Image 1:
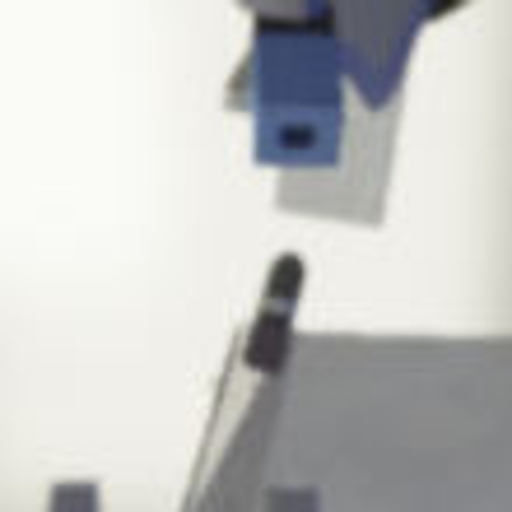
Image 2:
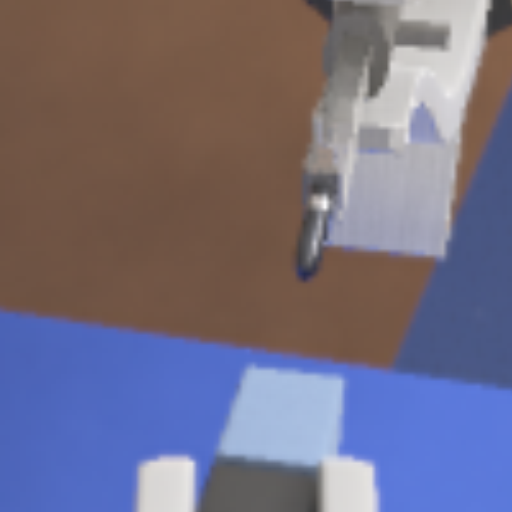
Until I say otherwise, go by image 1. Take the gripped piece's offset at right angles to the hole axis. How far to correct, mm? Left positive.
-1.4 mm
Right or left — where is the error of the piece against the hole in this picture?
Left
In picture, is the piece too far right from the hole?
No
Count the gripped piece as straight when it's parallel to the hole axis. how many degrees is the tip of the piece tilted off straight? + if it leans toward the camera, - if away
-2°
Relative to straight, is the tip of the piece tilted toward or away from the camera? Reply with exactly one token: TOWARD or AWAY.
AWAY
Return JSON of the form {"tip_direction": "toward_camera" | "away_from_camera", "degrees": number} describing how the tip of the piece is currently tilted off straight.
{"tip_direction": "away_from_camera", "degrees": 2}
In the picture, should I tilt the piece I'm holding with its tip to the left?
Yes
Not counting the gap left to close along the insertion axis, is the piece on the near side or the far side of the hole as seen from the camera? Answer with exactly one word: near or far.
near
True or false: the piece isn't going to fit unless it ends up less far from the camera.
False
